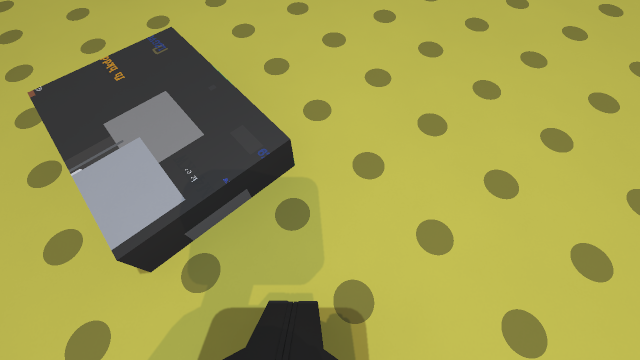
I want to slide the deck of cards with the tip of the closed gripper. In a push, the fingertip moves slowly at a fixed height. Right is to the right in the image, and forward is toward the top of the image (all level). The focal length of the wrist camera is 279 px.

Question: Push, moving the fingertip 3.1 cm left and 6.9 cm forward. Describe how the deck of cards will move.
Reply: It slides, and turns counterclockwise by about 10° (seen from above).

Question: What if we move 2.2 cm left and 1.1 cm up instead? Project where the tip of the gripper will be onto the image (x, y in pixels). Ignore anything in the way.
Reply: (216, 320)
